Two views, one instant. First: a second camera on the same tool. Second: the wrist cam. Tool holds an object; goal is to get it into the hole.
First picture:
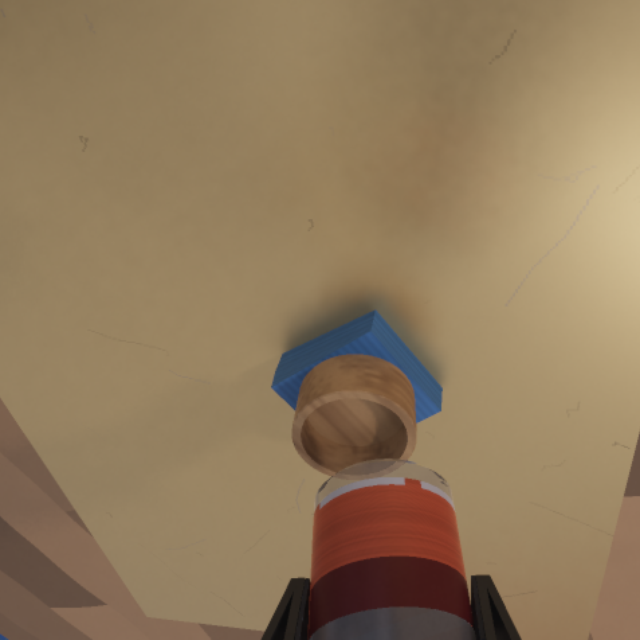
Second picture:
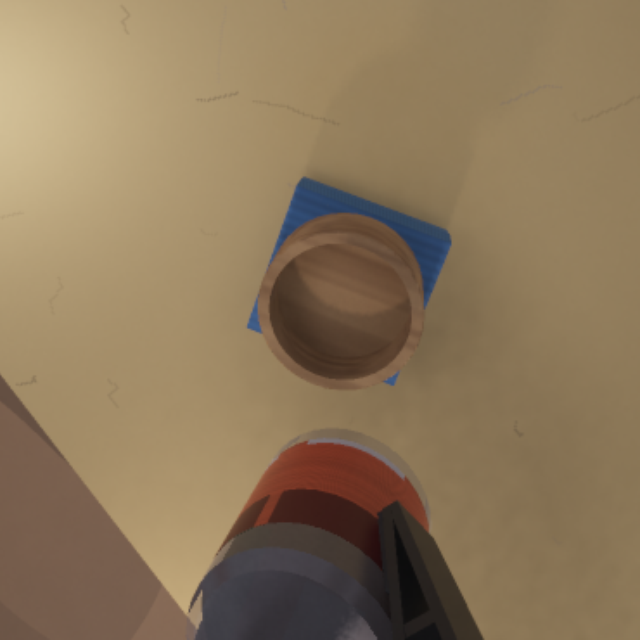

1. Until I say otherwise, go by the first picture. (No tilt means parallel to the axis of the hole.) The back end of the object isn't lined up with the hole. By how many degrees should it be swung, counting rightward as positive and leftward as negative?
-4°
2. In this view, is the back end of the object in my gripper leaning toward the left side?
No
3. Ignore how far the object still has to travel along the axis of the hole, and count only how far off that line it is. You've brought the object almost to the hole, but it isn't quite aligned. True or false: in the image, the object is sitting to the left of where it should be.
False
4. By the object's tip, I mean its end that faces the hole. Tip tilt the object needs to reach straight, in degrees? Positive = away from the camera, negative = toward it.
+7°
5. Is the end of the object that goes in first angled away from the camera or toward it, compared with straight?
toward
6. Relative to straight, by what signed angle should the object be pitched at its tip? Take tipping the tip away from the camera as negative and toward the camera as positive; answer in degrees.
-7°
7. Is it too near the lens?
Yes
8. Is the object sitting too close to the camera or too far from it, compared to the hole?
Too close
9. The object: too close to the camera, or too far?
Too close
